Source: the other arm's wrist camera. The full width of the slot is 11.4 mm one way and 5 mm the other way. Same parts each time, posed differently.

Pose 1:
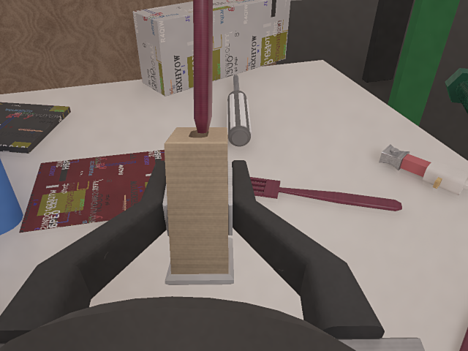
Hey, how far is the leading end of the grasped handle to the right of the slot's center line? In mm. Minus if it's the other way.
1.1
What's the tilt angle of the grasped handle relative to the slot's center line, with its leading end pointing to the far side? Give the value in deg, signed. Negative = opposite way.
-2
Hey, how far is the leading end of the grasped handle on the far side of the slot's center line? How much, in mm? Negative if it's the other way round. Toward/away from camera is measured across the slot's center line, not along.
1.5
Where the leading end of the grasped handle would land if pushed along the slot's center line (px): (203, 132)

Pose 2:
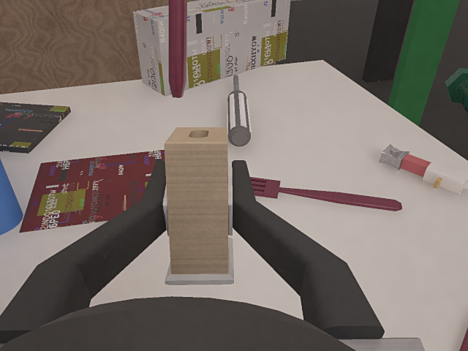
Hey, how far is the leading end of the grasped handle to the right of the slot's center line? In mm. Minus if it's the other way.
-5.3
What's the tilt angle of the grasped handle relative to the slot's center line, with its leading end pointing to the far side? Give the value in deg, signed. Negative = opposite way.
-1
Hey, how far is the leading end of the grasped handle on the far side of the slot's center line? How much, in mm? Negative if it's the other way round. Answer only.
2.8
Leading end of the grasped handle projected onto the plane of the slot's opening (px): (179, 132)

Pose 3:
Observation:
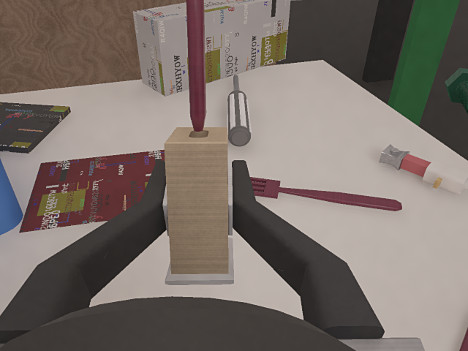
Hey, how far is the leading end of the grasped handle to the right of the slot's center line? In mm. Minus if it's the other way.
0.0
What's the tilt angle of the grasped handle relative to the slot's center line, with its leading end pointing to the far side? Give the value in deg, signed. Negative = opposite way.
0
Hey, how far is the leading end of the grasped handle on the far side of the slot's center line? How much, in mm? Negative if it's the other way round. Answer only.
0.0
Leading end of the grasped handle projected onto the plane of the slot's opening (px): (199, 133)

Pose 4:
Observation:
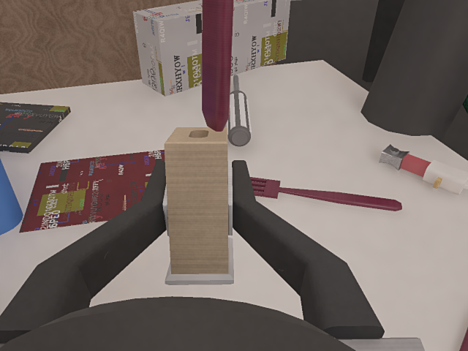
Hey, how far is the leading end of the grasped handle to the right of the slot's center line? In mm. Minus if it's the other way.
4.2
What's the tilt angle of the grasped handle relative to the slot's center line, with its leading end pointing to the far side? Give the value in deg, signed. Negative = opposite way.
10
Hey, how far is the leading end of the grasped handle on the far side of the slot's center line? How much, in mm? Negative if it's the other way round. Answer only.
-2.3
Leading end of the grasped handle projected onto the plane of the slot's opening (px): (214, 135)

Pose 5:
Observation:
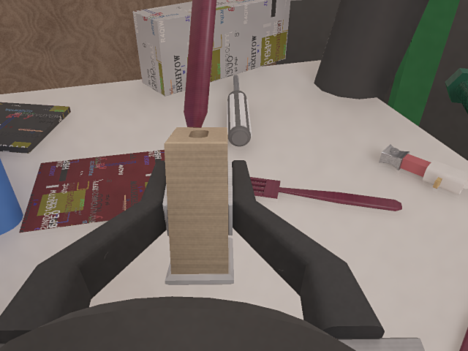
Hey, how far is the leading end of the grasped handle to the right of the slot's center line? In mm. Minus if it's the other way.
-1.3
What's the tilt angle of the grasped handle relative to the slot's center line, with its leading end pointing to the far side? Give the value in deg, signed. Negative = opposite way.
-12
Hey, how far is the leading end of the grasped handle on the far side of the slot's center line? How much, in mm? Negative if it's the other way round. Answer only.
0.6
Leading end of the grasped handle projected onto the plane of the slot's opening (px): (194, 133)

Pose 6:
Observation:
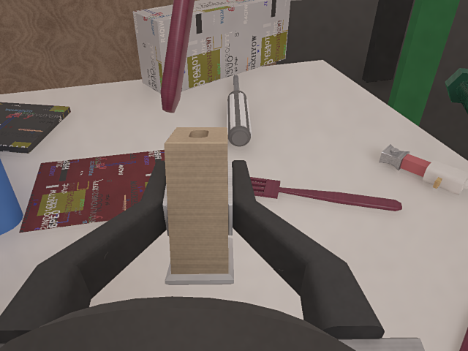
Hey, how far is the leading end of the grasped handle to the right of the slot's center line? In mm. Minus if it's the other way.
-7.7
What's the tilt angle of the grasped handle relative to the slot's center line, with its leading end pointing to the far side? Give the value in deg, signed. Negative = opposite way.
-13
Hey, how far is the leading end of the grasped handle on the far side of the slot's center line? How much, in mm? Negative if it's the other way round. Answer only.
-2.3
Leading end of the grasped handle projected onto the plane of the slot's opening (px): (169, 136)
